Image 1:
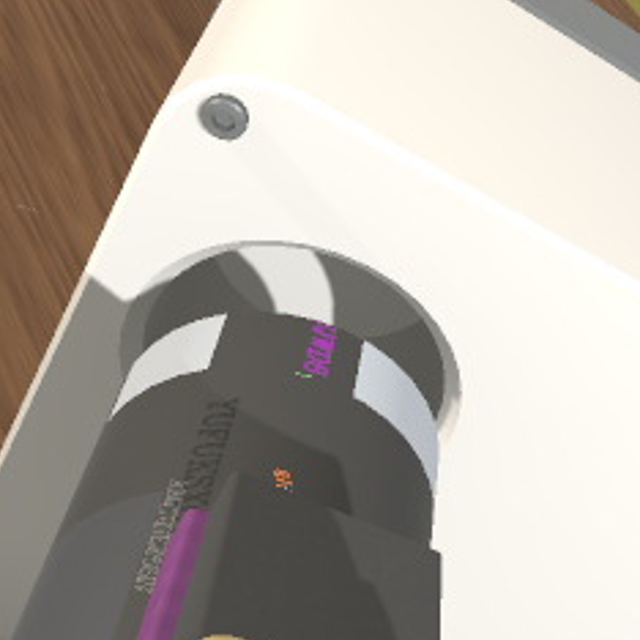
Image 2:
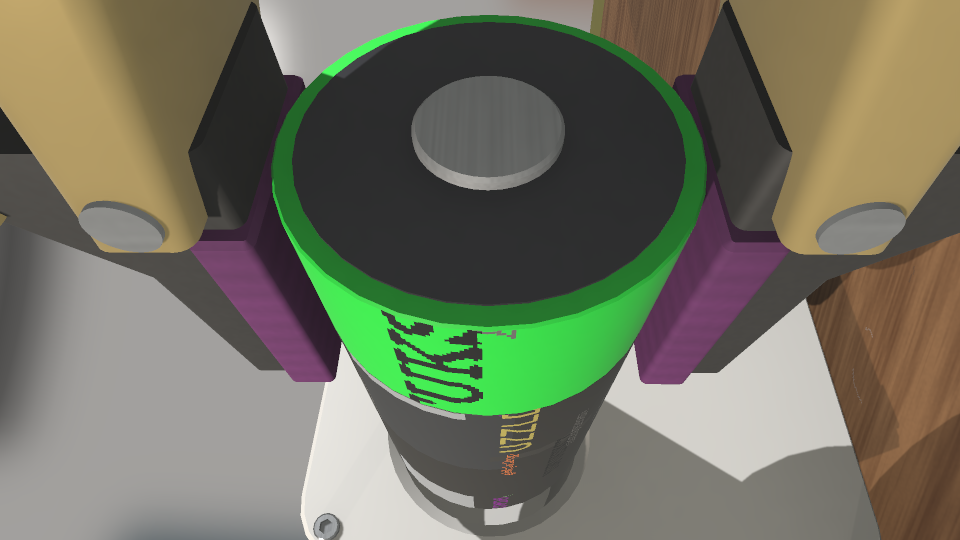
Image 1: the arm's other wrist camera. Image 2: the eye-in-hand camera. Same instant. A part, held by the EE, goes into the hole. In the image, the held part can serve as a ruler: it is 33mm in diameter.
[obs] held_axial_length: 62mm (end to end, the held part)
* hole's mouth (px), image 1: (291, 384)
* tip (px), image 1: (279, 442)
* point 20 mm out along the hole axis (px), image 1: (253, 514)
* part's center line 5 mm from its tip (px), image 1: (271, 474)
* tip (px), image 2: (487, 405)
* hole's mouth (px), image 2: (489, 425)
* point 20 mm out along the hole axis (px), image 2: (498, 386)
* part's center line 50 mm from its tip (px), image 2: (487, 224)
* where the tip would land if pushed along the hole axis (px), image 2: (483, 423)
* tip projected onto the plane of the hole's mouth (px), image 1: (298, 378)
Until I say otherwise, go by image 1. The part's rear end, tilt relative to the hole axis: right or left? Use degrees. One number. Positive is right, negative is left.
+1
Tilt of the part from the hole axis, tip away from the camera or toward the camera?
away
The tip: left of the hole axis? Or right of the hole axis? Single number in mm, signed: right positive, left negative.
+0.5
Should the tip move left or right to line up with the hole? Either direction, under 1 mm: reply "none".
none
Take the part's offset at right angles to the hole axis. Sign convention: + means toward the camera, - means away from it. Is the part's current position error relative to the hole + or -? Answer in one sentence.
The error is +.
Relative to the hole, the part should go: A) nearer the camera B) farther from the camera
B
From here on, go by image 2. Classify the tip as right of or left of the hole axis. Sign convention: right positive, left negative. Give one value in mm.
-1.1
